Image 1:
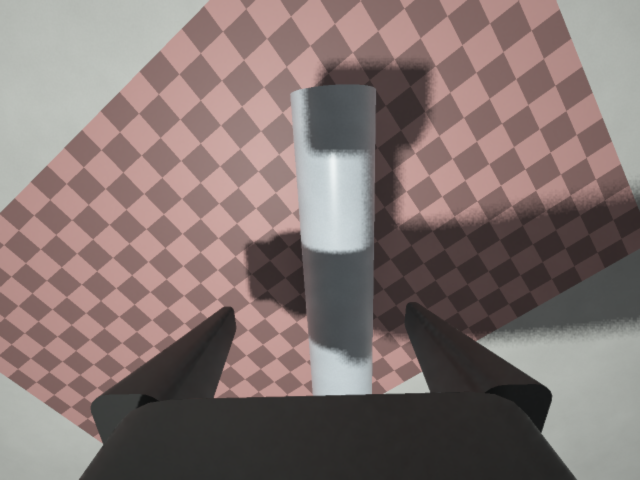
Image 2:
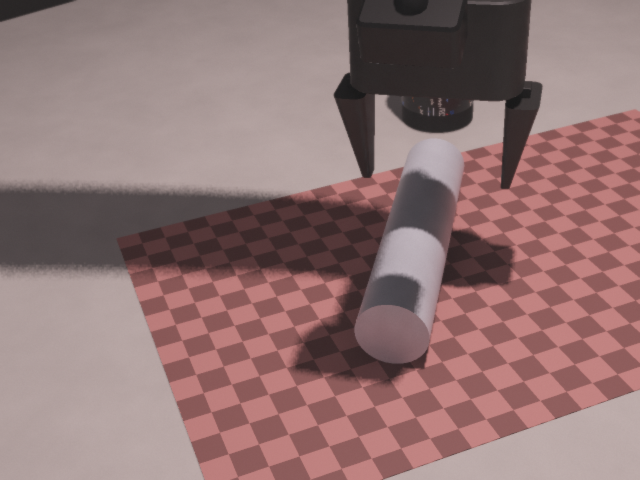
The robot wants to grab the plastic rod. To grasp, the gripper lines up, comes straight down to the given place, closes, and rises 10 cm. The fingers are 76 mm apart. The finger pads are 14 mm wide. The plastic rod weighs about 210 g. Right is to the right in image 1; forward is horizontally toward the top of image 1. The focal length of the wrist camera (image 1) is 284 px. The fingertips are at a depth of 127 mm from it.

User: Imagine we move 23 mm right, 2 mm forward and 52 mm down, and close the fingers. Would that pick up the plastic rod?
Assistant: Yes
